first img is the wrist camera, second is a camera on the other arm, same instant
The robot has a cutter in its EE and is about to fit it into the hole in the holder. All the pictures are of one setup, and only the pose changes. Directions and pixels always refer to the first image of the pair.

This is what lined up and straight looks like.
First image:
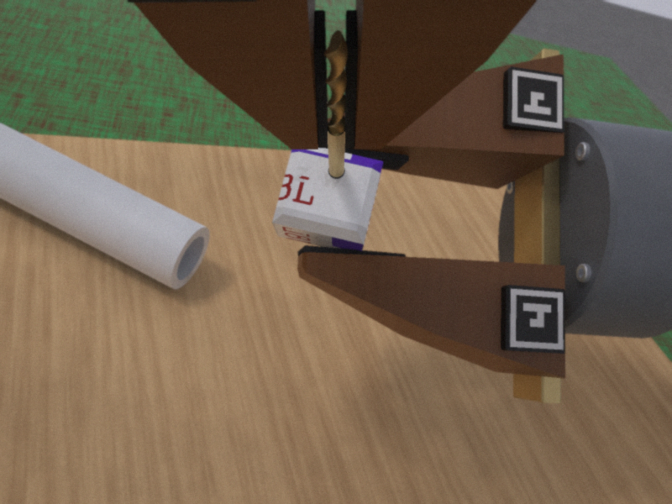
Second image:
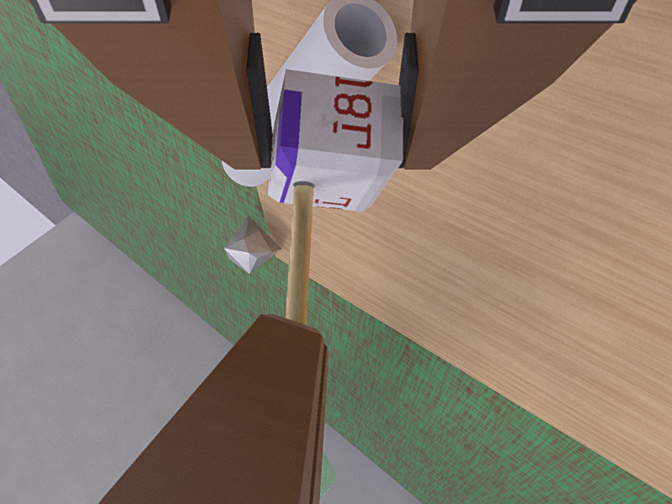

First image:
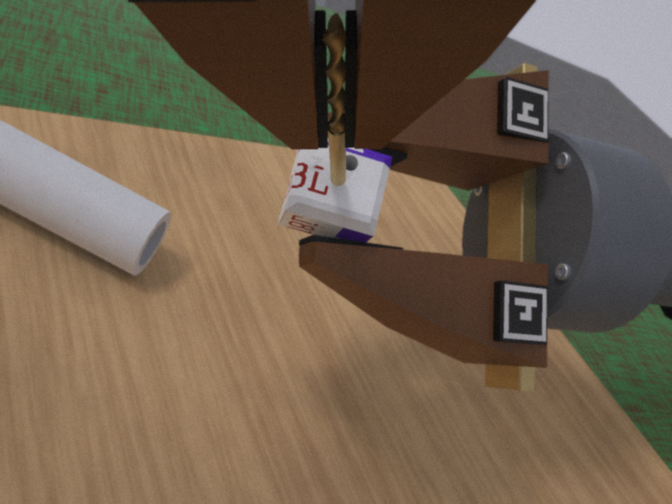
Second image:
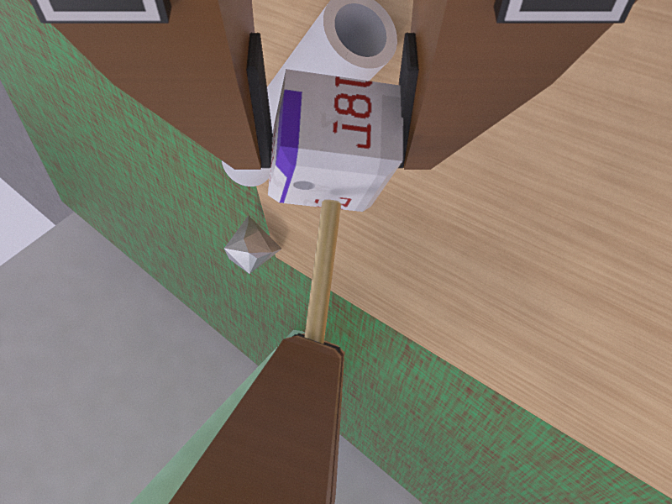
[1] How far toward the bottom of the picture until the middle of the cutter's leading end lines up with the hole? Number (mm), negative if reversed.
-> -5.5
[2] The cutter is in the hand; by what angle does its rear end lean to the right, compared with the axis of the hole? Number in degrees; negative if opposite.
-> -13
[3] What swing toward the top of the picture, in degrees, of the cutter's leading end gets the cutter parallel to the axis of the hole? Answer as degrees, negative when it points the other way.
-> 5
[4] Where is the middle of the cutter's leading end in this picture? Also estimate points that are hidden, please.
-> (338, 179)
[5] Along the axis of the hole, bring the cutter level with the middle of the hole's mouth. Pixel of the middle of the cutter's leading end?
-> (336, 181)

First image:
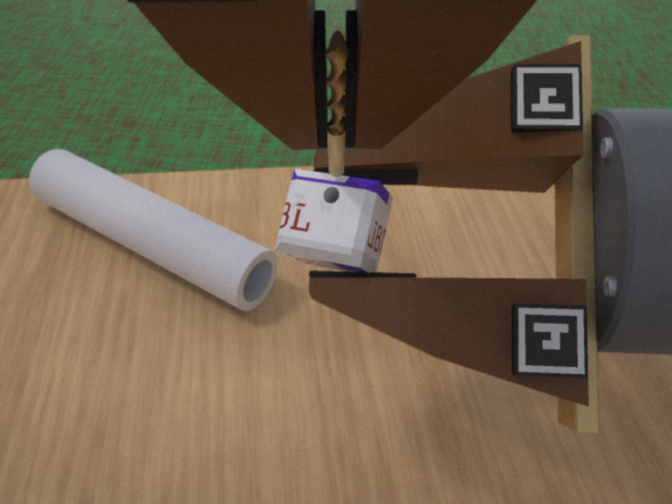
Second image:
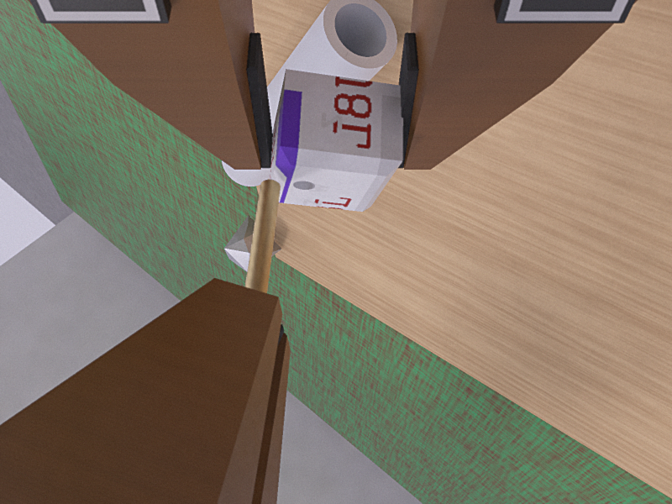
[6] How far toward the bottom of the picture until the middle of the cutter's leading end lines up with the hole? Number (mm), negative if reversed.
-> 6.4
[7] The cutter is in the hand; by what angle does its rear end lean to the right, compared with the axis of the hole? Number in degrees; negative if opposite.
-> 17
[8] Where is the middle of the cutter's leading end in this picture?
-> (336, 170)
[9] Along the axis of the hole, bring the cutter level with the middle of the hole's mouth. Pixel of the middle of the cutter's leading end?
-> (337, 171)
